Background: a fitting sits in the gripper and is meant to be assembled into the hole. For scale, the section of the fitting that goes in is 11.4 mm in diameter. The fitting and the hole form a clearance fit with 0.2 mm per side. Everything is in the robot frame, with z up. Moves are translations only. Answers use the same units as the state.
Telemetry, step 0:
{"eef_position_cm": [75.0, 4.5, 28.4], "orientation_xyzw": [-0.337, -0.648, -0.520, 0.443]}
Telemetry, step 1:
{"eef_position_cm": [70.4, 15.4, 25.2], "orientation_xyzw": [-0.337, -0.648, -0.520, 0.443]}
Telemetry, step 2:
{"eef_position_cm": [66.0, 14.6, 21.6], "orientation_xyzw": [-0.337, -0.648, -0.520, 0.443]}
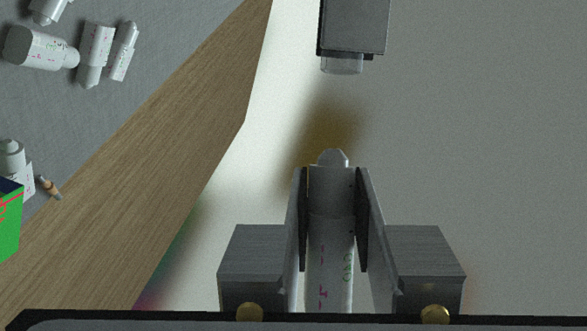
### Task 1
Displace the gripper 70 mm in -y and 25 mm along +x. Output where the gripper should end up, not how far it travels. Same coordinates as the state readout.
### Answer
[68.5, 7.6, 21.6]
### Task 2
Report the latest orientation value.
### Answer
[-0.337, -0.648, -0.520, 0.443]
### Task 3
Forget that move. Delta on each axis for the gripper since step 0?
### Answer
[-9.0, 10.1, -6.8]
